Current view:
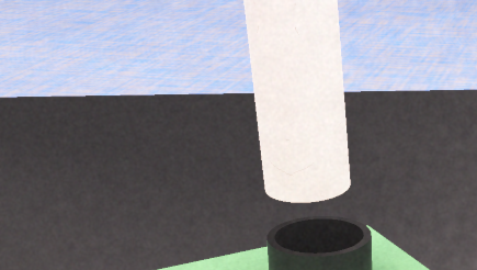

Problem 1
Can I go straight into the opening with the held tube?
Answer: Not yet. Swing the held tube's top 2 degrees right, pivoting on its tip. Move the held tube 2 mm right and 4 mm toward the camera. Then guide it straight in.
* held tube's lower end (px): (308, 185)
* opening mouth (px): (319, 235)
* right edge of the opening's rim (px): (363, 233)
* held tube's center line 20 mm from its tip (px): (301, 113)
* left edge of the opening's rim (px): (274, 237)
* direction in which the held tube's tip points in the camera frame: [0.02, 0.89, 0.45]
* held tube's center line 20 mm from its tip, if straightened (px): (304, 112)
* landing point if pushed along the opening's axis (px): (310, 230)
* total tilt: 3 degrees
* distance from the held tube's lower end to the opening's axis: 4 mm
